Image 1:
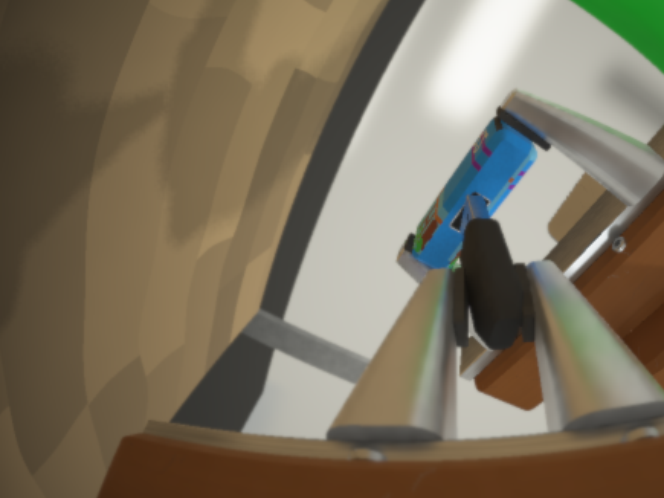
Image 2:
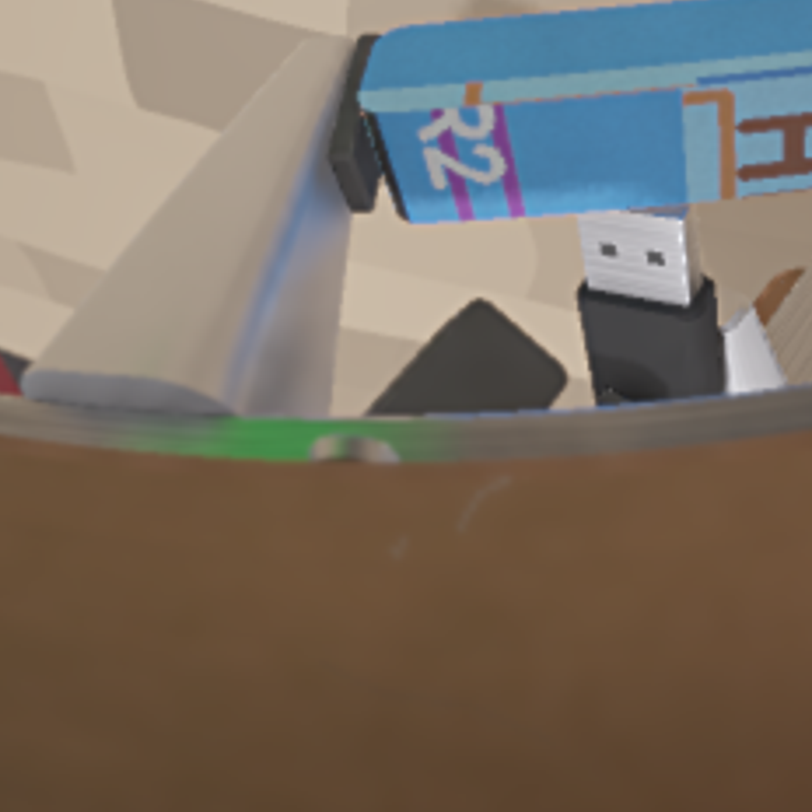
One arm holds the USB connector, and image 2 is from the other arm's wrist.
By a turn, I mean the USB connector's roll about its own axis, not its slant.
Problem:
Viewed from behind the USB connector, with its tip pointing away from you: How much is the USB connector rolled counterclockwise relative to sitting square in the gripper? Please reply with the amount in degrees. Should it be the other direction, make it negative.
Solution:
-15

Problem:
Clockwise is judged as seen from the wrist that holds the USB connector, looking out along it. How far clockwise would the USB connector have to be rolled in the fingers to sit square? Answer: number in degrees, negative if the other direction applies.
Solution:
-15

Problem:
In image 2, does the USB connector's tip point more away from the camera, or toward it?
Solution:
toward
